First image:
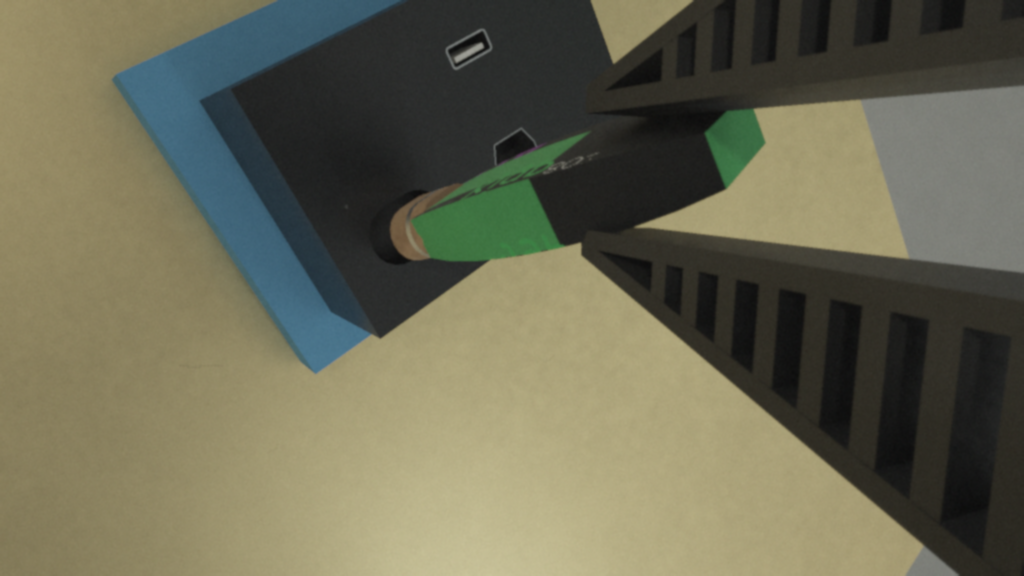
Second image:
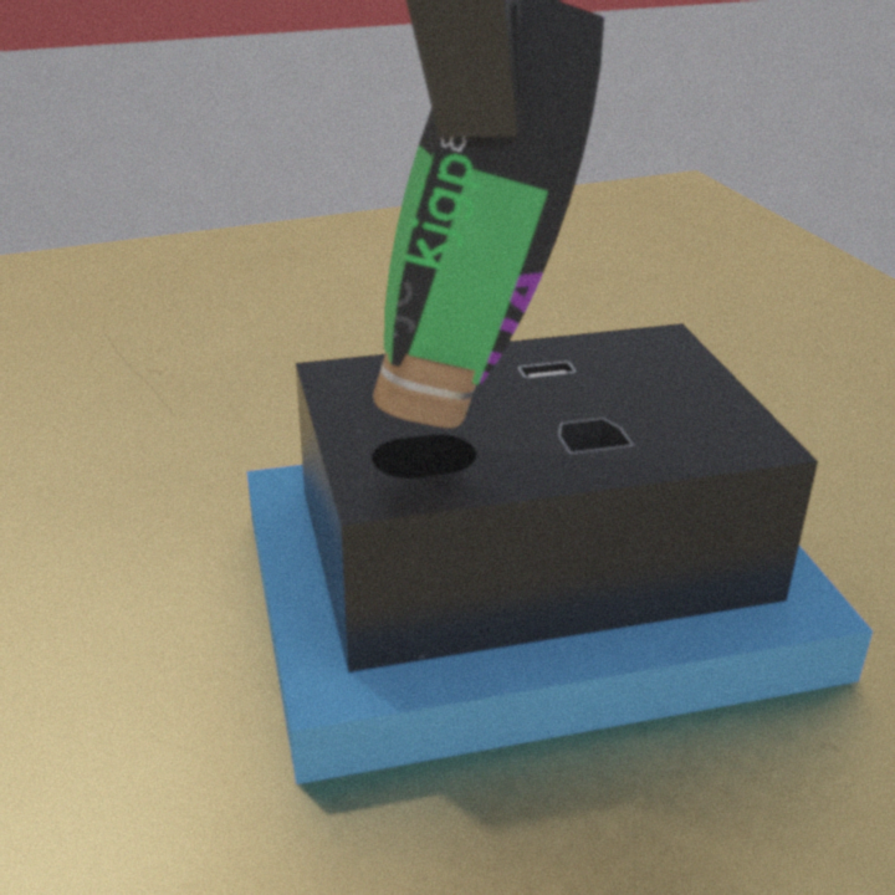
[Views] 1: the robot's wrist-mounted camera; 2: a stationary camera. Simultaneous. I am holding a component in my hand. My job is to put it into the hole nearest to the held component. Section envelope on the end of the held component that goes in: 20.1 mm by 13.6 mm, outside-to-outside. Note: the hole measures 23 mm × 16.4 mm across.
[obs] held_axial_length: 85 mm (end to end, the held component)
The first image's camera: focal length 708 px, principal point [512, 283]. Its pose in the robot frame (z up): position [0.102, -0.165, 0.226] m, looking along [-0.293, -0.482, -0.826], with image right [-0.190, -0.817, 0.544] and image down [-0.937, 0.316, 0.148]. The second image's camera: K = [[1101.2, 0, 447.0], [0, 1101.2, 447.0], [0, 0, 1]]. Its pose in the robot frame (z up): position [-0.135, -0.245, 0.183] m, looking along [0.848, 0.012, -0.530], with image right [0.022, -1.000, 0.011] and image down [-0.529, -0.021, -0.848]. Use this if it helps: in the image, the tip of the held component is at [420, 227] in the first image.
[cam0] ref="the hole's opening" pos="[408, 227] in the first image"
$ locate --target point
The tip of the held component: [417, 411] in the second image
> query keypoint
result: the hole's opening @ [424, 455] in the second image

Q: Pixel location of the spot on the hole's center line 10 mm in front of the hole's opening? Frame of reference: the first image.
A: [425, 230]

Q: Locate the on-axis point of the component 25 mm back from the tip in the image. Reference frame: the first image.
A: [488, 208]

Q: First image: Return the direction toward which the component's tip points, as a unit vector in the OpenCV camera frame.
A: [-0.71, 0.12, 0.69]

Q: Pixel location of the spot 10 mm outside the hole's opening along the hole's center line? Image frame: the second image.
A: [424, 415]

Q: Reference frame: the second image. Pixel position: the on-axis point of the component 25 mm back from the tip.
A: [452, 301]

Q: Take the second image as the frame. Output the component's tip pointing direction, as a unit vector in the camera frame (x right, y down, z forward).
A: [-0.30, 0.89, 0.35]

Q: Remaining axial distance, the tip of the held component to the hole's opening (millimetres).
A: 10.4 mm

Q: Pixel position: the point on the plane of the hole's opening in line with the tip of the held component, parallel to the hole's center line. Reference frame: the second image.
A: [417, 452]

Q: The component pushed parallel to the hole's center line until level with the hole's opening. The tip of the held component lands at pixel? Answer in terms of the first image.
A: [402, 224]

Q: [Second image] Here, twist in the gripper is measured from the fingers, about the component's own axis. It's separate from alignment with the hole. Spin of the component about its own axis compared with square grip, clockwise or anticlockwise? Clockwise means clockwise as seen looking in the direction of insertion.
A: Anticlockwise

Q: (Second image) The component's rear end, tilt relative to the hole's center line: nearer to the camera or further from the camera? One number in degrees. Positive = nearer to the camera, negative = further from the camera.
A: -10.1

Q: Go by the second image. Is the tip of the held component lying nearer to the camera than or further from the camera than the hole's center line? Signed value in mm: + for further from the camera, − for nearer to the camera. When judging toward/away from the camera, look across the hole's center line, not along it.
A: 1.3

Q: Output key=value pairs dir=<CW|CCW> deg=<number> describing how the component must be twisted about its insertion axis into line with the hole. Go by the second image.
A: dir=CCW deg=3.1

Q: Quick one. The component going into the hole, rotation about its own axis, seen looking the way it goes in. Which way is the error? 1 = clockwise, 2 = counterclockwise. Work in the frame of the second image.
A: 1

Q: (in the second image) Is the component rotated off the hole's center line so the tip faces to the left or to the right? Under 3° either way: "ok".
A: Left

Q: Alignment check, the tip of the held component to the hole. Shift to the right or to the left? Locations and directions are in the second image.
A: Right

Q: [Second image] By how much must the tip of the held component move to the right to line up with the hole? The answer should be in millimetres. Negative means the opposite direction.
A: 1.4

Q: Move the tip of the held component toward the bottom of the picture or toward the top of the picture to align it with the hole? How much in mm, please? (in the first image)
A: 0.5 mm down

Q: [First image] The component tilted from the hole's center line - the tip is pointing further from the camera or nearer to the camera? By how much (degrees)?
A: 10.5° nearer

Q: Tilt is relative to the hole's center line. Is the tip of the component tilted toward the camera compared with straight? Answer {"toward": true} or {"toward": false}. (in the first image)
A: {"toward": true}
